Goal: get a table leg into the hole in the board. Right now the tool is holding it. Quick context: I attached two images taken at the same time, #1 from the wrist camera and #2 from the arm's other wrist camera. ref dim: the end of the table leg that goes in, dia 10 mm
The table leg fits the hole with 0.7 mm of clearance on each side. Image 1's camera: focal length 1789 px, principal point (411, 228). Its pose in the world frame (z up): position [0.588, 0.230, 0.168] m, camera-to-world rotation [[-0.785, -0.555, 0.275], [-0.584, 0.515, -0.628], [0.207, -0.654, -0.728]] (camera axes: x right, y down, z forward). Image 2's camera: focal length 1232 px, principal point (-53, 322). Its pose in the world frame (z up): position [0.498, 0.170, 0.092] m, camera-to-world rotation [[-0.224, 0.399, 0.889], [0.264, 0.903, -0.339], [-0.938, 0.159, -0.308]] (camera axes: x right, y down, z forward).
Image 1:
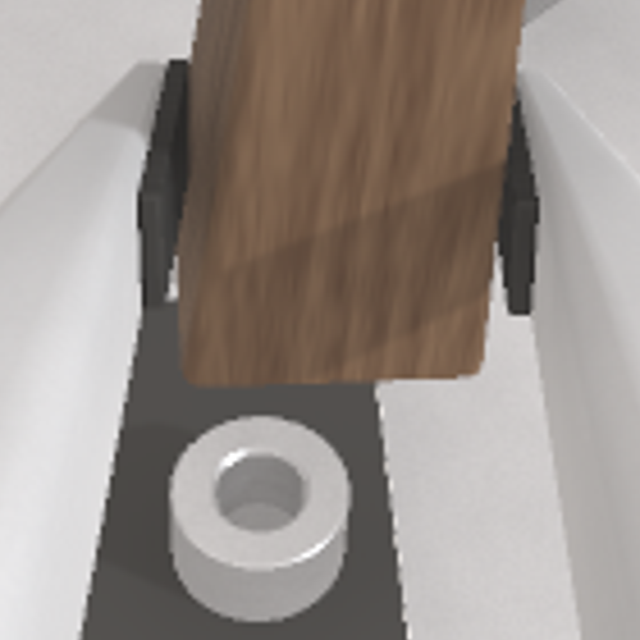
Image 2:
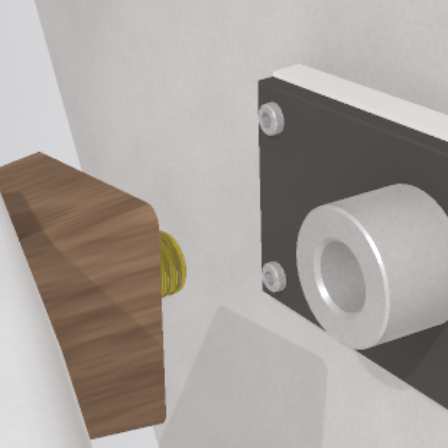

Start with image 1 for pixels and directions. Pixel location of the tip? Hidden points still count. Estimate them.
(313, 316)
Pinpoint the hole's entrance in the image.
(260, 488)
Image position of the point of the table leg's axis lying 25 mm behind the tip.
(333, 190)
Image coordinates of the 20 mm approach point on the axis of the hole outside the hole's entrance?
(263, 395)
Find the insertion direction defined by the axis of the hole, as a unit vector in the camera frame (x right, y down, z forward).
[-0.08, 0.65, 0.75]
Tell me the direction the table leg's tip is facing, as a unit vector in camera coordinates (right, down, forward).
[-0.13, 0.58, 0.80]
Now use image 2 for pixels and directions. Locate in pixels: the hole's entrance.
(338, 278)
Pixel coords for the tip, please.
(168, 261)
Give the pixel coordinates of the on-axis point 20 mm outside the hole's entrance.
(223, 314)
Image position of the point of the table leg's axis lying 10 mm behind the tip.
(111, 279)
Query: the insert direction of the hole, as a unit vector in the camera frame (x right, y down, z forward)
[0.93, -0.27, 0.25]
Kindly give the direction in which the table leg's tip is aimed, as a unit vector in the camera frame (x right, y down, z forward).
[0.90, -0.28, 0.35]
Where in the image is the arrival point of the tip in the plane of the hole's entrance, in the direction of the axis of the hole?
(304, 221)
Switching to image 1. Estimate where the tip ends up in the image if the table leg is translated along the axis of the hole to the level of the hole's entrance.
(306, 430)
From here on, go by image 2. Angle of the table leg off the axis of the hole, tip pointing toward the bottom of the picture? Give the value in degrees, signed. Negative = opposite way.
-1
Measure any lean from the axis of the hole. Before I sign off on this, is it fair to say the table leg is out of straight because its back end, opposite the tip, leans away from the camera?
No
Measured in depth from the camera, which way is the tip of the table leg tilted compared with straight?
Away from the camera
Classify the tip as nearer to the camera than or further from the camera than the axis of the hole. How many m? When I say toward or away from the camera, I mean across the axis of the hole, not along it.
0.004 m further
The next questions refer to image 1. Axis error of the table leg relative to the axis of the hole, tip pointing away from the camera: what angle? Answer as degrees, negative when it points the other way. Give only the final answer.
5
